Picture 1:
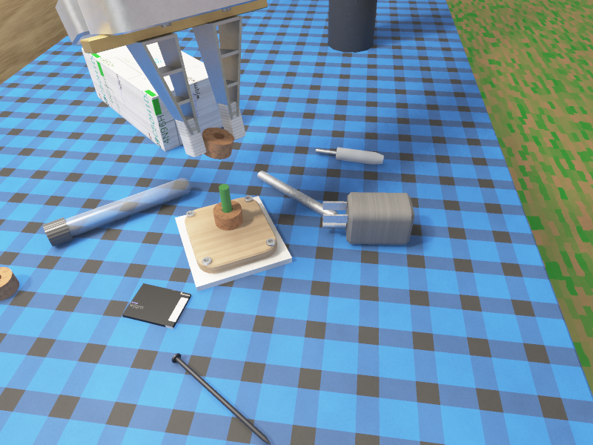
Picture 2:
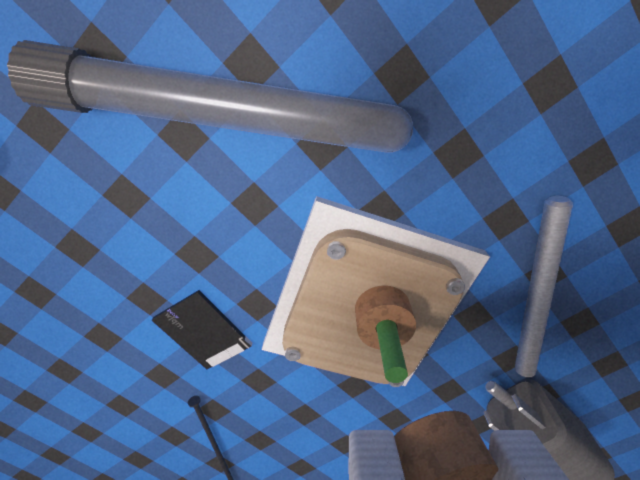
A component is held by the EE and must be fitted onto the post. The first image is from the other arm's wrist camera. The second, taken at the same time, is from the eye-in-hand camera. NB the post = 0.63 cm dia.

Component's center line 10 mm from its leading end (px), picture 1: [218, 136]

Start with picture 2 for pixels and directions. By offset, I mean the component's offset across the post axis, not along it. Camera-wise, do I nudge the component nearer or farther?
farther

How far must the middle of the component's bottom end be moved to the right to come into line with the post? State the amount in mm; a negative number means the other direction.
-4.3

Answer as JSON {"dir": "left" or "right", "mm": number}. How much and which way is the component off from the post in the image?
{"dir": "right", "mm": 4.3}
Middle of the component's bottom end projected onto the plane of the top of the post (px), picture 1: [220, 180]
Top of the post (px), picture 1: [223, 186]
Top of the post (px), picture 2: [396, 375]
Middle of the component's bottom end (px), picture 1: [215, 150]
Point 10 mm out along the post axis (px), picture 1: [221, 174]
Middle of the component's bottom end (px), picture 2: [428, 434]
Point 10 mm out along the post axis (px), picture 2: [403, 406]

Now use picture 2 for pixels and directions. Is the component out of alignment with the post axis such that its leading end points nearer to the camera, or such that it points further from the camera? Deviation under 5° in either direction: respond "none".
Nearer
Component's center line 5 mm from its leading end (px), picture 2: [440, 459]
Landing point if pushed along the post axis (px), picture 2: [408, 355]

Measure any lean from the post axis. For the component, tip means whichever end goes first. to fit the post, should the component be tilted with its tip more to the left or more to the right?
right

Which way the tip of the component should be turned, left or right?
It should be turned to the right.

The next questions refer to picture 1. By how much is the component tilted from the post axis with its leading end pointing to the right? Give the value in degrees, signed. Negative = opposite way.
-16.3
